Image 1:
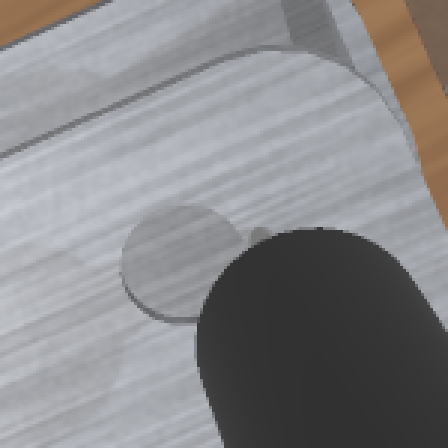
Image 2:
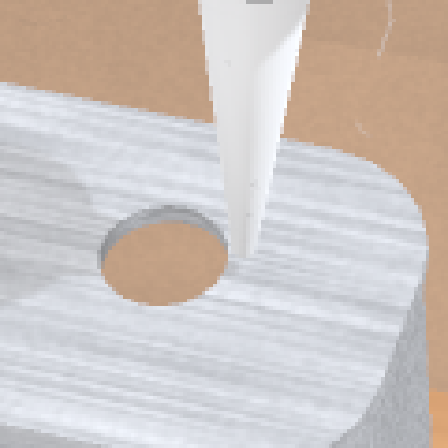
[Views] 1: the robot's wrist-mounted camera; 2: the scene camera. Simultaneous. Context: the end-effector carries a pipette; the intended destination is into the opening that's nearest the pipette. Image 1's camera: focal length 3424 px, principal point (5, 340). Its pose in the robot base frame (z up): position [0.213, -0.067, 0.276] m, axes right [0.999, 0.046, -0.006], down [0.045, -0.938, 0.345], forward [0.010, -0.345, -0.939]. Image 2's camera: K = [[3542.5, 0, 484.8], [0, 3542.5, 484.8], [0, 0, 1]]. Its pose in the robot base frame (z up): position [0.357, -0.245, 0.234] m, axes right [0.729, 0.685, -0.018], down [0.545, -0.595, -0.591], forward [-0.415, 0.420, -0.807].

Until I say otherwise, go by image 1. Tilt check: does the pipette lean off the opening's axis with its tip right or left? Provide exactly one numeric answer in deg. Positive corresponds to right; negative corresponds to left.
-3
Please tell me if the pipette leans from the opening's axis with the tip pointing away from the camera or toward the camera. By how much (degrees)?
5° away
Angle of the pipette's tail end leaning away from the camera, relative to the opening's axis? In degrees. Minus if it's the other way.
-5
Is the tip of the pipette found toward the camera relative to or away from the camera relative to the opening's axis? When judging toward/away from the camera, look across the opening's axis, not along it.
toward
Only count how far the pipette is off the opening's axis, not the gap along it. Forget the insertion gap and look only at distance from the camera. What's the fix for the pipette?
Move it away from the camera.
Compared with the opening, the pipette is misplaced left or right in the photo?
Right
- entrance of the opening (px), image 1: (184, 264)
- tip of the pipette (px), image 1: (261, 237)
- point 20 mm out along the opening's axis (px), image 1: (197, 362)
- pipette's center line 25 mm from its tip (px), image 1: (303, 322)
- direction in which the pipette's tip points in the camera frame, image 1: [-0.03, -0.25, 0.97]
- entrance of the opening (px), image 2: (163, 255)
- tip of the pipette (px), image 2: (243, 248)
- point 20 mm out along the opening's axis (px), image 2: (135, 60)
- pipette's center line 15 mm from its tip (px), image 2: (250, 94)
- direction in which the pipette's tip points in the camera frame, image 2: [-0.08, 0.63, 0.77]
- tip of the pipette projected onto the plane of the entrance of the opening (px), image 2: (246, 269)
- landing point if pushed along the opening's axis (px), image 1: (259, 227)
